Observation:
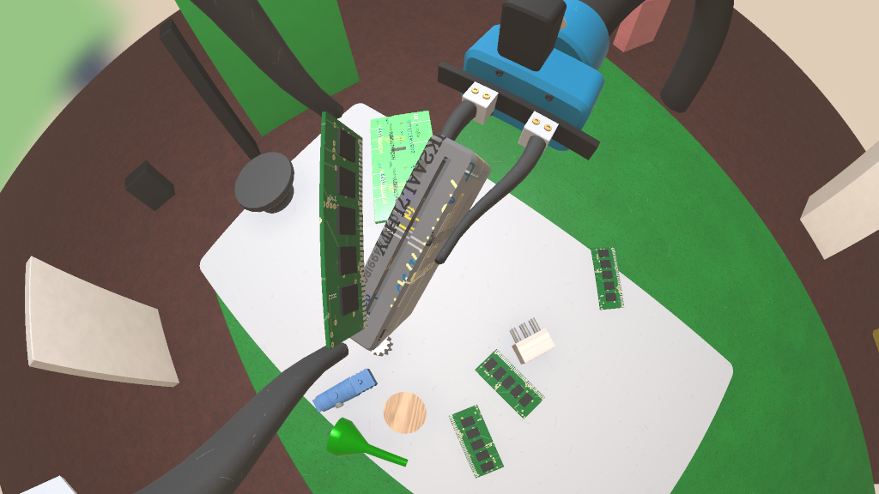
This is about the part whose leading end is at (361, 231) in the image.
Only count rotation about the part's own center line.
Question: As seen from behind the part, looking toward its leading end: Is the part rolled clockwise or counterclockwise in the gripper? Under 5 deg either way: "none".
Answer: none
